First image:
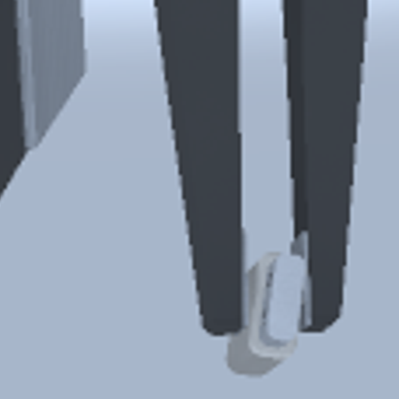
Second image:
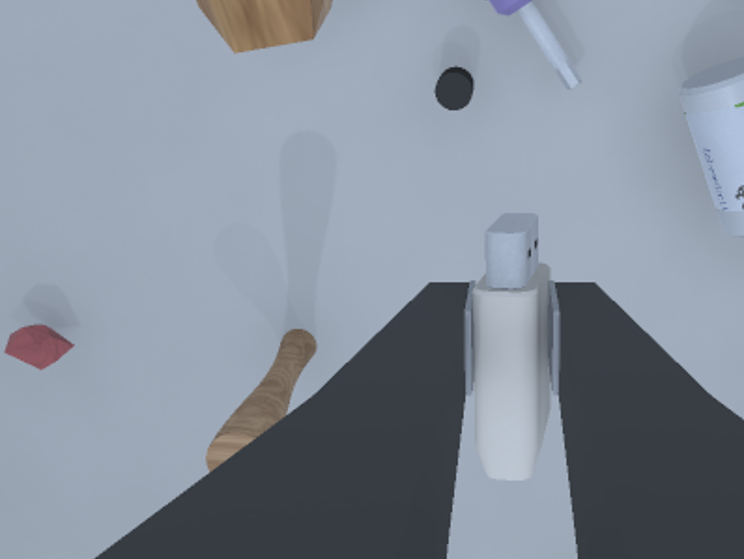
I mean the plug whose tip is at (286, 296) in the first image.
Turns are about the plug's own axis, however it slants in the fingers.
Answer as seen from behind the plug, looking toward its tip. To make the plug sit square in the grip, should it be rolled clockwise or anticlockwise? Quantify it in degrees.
Clockwise, 9°
